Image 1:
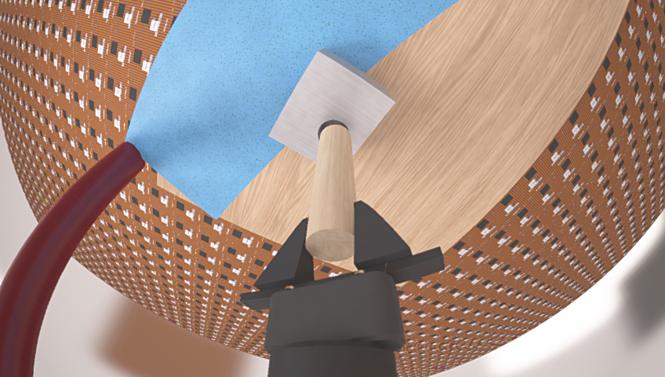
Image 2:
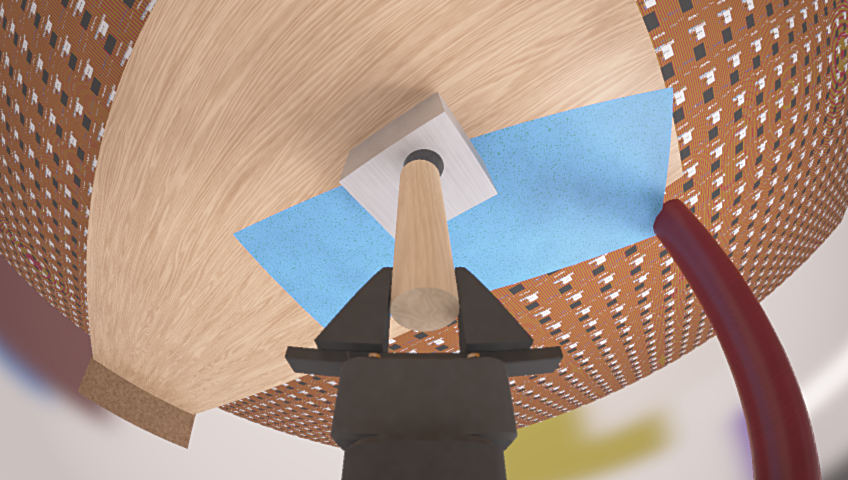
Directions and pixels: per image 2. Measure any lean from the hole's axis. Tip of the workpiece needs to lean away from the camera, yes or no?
No
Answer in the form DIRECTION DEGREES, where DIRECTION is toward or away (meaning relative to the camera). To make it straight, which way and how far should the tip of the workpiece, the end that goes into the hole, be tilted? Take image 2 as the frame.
toward 4
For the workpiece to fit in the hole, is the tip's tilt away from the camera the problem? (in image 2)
Yes
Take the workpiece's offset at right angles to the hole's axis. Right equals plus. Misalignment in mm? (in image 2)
-4 mm
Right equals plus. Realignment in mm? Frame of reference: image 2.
4 mm
